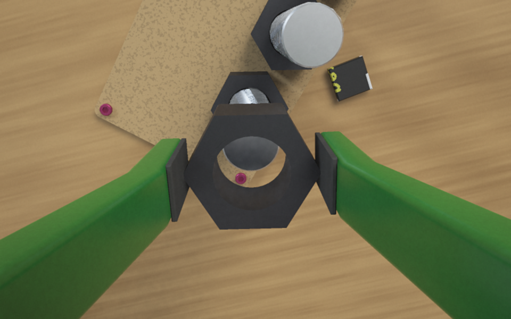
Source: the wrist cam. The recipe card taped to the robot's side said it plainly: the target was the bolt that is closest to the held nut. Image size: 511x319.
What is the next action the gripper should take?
It's lined up and straight, so guide it straight on.
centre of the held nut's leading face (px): x=251, y=155
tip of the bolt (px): x=250, y=144
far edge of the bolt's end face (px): x=251, y=170
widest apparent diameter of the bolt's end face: 55 px
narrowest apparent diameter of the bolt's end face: 52 px
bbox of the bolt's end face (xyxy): [223, 117, 278, 170]
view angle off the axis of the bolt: 16°
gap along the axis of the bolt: 11 mm
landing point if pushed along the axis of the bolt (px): x=251, y=145
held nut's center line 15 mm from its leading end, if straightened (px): x=251, y=172
